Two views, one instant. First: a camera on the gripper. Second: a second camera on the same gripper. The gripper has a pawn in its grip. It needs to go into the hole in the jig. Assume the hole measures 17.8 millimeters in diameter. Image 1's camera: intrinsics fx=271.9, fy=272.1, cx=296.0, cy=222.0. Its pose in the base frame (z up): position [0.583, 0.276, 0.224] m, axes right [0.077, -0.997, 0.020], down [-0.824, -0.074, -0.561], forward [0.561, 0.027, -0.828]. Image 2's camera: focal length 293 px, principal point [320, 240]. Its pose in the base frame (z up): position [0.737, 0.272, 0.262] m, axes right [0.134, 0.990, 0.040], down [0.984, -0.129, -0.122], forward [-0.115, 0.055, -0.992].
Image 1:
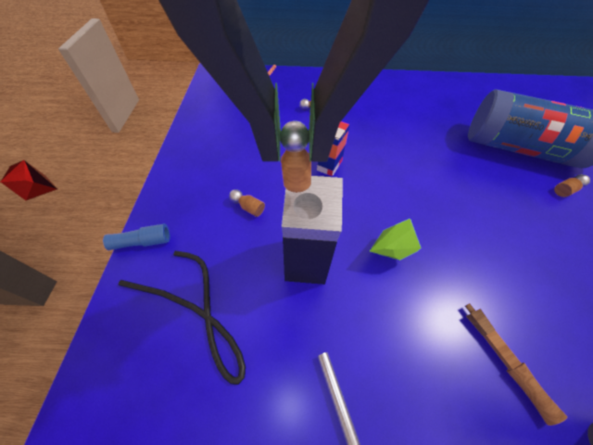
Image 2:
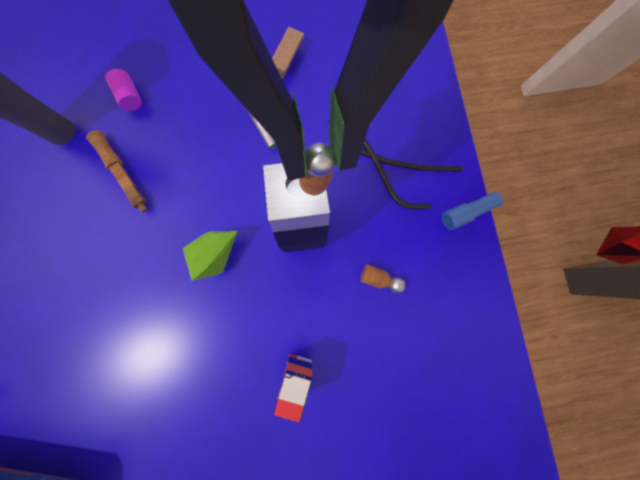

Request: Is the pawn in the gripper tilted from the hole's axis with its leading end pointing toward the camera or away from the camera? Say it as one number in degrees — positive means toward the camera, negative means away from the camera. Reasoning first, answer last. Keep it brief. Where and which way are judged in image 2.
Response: If it were straight, the pawn would be seen about 30° from end-on
It's seen about 18° from end-on
Its rear end leans 30 - 18 = 12° toward the camera, so its leading end points away from the camera
Final answer: -12

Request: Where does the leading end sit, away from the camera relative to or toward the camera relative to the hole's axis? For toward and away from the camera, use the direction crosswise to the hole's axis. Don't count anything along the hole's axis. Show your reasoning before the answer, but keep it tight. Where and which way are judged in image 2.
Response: Image 2: leading end at [313, 181], hole at [300, 183]
Image 1: leading end at [297, 182], hole at [307, 205]
Let g be the gap along the axis, d the offset away from image 2's camera, and s the offset to the right in image 2
s ≈ 7.5 mm
In image 2 it looks 0.3 mm out along the axis: 0.49 g + 0.87 d - 0.04 s = 0.3
In image 1 it looks 12.4 mm out along the axis: 0.44 g - 0.9 d + 0.04 s = 12.4
Solving: g = 13.4 mm, d = -6.9 mm
Final answer: toward

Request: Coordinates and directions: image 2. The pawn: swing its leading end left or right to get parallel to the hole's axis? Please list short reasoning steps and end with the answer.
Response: Leading end at [313, 181]
30 mm back along its center line: [319, 160]
If it were straight, that would be at [312, 147]
The difference has a component of 5.6 px right
At about 2.28 px/mm, that's 5.6 / 2.28 = 2.5 mm
Its rear end leans asin(2.5 / 30) = 5° that way, so its leading end points left
Final answer: right

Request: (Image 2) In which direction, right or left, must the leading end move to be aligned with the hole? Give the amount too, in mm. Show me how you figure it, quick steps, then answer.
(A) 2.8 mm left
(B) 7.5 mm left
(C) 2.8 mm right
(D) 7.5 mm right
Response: Leading end at [313, 181], hole at [300, 183]
Gap along the axis ≈ 13.3 mm
Pushed straight in, it lands at [313, 193]
Its miss has a component of 12.9 px right
Scale that way ≈ 1.72 px/mm
Offset = 12.9 / 1.72 = 7.5 mm
Final answer: B

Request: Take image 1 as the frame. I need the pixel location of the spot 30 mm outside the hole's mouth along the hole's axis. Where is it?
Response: [310, 179]

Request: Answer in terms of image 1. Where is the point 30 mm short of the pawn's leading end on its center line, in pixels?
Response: [294, 138]

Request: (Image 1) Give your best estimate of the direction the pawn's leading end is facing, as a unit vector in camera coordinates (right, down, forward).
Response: [0.04, 0.58, 0.81]

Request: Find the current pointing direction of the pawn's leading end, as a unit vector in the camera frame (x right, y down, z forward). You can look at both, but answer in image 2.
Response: [-0.11, 0.11, 0.99]

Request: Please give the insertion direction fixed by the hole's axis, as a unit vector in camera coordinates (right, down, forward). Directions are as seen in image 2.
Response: [-0.01, 0.32, 0.95]

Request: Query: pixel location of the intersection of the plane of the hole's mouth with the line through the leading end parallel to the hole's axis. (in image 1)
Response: [297, 194]
